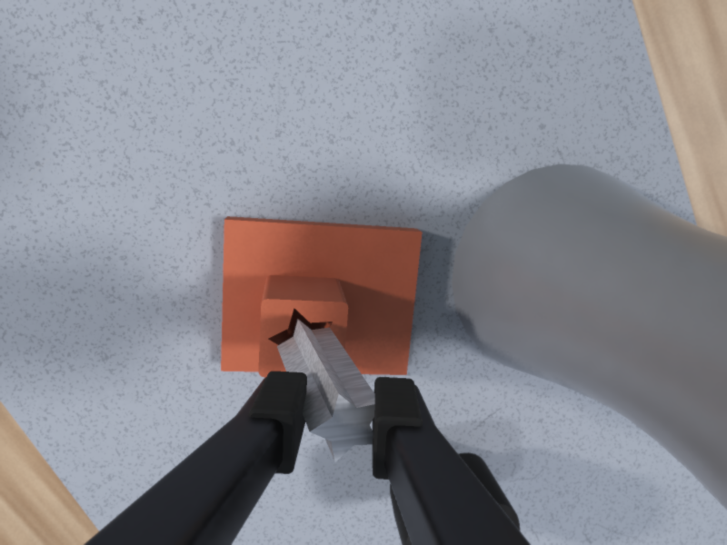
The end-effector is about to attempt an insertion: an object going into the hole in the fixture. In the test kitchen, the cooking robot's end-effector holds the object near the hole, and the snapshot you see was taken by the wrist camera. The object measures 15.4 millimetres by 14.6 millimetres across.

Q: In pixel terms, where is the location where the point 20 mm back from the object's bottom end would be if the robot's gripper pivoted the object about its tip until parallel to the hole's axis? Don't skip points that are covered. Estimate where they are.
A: [308, 374]

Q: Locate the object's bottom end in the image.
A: [306, 344]

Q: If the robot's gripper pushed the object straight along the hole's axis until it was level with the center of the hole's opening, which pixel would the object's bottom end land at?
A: [305, 339]

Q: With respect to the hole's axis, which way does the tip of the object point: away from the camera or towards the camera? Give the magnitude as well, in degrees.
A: 2° towards

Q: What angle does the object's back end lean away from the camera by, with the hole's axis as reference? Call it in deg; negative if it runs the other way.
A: 2

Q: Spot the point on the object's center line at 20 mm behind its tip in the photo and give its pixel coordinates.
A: [322, 375]

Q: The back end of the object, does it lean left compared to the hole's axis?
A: no

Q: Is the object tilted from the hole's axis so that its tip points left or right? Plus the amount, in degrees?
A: 10° left

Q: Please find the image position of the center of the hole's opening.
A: [303, 340]

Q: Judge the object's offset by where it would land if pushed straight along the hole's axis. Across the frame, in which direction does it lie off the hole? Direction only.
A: right

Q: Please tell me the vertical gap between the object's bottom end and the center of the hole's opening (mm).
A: 4
